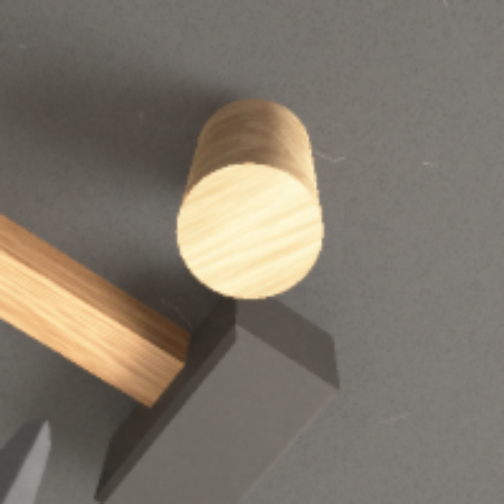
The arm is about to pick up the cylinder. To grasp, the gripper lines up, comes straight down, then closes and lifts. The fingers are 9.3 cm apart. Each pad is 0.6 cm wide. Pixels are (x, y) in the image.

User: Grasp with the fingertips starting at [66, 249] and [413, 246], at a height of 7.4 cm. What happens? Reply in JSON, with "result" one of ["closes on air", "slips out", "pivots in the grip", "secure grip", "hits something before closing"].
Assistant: {"result": "closes on air"}
